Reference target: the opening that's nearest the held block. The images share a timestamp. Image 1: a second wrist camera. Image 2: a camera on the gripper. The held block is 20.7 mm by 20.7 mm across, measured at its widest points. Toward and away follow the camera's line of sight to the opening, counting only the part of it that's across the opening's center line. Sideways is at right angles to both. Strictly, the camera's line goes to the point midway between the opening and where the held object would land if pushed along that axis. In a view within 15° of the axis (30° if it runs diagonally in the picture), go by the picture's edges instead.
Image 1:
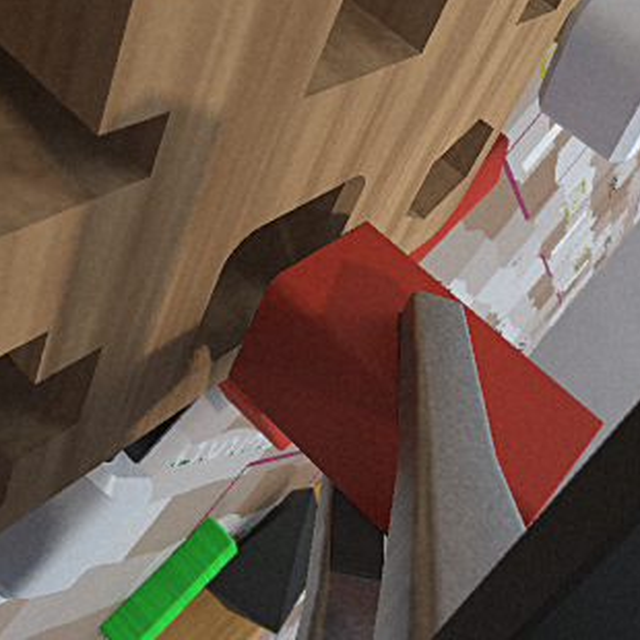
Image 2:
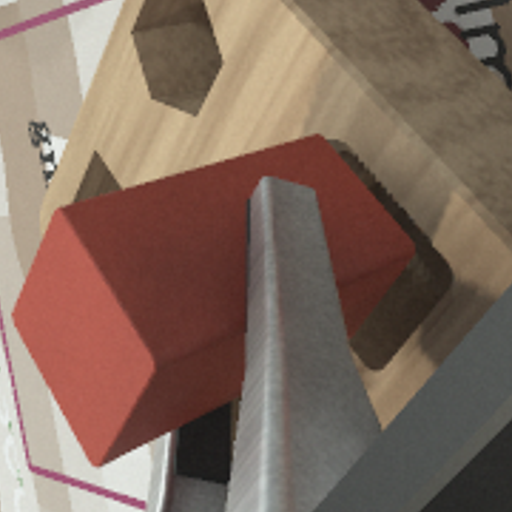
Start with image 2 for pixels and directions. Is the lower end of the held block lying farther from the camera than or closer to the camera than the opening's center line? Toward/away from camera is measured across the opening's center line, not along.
closer

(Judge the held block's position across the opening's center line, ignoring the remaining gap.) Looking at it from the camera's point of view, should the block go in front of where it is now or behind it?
behind

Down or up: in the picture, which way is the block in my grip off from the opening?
up

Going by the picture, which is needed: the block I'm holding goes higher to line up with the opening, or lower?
lower
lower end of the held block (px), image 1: [298, 297]
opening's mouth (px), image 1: [276, 274]
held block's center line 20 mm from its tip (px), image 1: [408, 398]
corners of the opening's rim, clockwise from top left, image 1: [240, 246], [360, 182], [304, 296], [188, 371]
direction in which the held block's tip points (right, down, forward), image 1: [-0.74, -0.60, 0.32]
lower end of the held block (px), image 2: [332, 237]
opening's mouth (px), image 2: [349, 265]
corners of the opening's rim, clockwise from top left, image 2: [333, 144], [450, 280], [365, 384], [266, 252]
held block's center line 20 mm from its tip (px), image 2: [220, 281]
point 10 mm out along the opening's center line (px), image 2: [298, 287]
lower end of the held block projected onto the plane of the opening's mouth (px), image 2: [347, 231]
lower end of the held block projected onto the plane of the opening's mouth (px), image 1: [283, 283]
